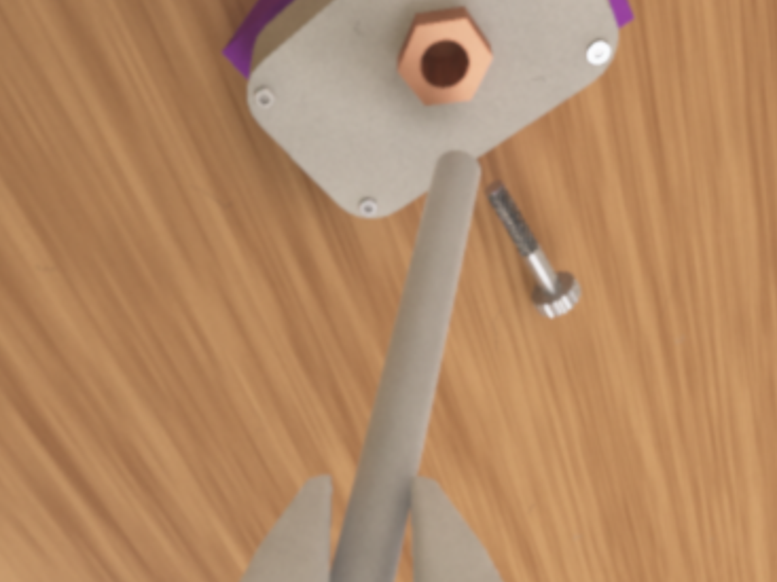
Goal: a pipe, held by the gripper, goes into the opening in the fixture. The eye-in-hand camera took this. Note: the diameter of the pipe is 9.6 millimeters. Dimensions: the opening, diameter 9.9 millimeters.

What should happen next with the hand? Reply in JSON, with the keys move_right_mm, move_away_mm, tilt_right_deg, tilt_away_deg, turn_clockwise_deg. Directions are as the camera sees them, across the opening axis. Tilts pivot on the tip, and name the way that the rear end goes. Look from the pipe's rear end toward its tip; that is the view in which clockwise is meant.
{"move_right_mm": -0.4, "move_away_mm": -17.5, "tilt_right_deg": 12, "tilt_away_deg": 0, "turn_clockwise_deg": 0}
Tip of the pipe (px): (457, 170)
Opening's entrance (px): (444, 64)
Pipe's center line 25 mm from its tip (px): (438, 251)
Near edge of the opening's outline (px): (442, 39)
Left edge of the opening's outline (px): (419, 68)
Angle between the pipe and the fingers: 14°
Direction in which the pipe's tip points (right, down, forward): [0.20, -0.82, 0.54]
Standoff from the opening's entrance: 10 mm
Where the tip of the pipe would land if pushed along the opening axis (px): (454, 143)
